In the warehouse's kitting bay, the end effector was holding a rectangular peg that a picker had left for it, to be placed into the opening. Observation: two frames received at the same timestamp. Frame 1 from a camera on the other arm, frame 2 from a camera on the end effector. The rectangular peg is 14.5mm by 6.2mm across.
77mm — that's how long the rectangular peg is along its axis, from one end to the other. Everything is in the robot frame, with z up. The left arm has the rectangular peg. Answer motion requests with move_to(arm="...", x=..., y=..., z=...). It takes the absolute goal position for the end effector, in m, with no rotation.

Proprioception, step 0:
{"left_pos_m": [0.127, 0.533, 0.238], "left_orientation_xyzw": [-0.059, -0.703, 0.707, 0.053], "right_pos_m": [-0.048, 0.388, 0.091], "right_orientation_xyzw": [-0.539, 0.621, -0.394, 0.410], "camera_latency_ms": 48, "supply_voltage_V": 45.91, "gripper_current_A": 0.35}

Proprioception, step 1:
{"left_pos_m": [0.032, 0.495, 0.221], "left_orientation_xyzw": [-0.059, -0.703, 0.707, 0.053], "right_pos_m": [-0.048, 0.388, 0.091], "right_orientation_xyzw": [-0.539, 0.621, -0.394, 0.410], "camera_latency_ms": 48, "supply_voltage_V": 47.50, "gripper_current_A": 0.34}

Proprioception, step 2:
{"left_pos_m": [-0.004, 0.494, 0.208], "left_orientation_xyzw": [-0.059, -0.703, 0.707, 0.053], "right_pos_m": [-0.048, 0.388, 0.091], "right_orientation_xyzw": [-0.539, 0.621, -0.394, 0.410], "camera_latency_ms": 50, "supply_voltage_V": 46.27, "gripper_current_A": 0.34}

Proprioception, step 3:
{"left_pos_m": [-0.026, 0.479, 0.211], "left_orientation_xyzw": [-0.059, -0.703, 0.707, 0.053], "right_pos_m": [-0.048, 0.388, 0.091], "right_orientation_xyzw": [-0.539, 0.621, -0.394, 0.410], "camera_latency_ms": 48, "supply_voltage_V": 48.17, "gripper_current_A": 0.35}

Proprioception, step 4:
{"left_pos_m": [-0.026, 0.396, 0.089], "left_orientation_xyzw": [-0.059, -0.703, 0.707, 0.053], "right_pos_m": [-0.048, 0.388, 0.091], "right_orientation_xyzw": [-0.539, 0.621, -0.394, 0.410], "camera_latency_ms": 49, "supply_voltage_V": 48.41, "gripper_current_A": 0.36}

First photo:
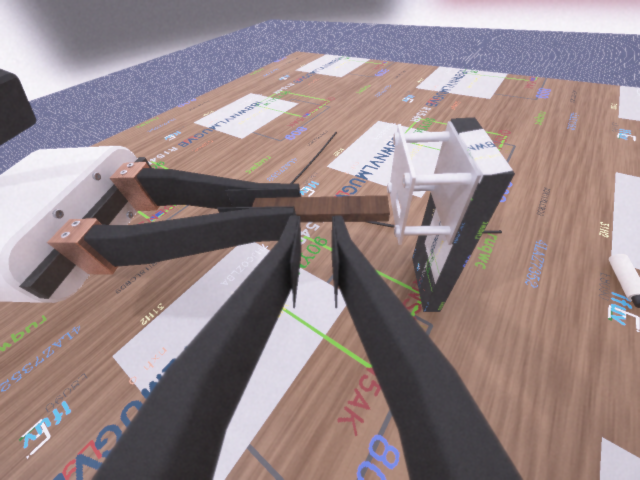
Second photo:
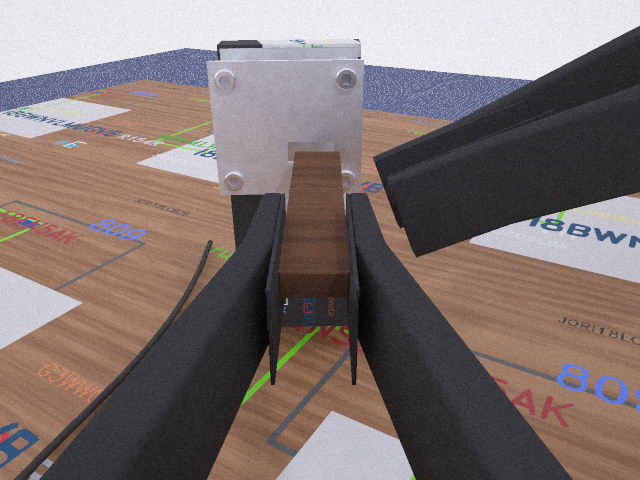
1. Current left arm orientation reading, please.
[-0.059, -0.703, 0.707, 0.053]

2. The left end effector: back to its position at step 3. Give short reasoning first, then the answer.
Now at [-0.026, 0.396, 0.089]
Move by [0.000, 0.083, 0.122]
x: -0.026 + 0.000 = -0.026
y: 0.396 + 0.083 = 0.479
z: 0.089 + 0.122 = 0.211
=> move_to(arm="left", x=-0.026, y=0.479, z=0.211)

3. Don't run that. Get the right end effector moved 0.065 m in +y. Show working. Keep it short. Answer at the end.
Now at [-0.048, 0.388, 0.091]
Move by [0.000, 0.065, 0.000]
x: -0.048 + 0.000 = -0.048
y: 0.388 + 0.065 = 0.453
z: 0.091 + 0.000 = 0.091
=> move_to(arm="right", x=-0.048, y=0.453, z=0.091)
